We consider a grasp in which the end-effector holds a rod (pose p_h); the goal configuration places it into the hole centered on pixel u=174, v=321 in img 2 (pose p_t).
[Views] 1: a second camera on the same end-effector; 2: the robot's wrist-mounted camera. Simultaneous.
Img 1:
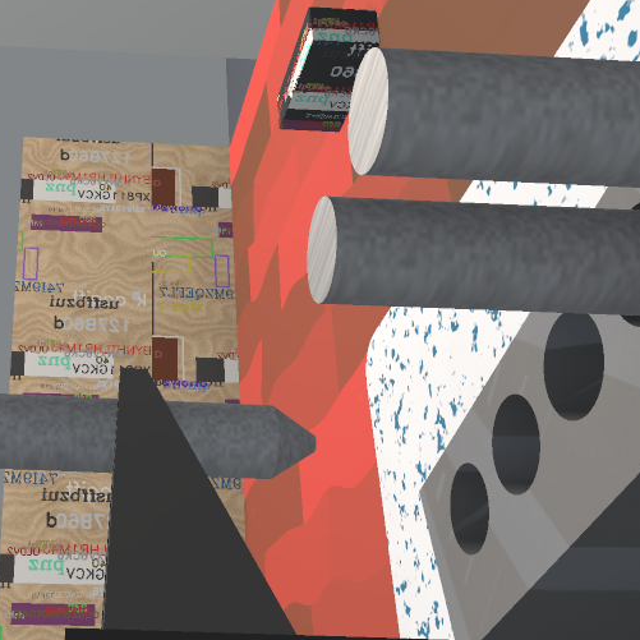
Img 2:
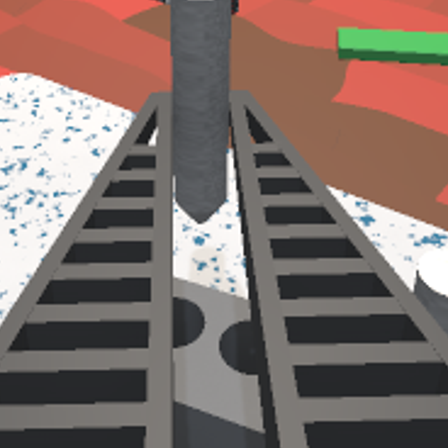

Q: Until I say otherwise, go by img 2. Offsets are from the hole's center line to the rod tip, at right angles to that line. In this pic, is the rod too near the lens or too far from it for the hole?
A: Too far

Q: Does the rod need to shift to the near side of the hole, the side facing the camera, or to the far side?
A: near

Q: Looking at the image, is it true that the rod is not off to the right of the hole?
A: No
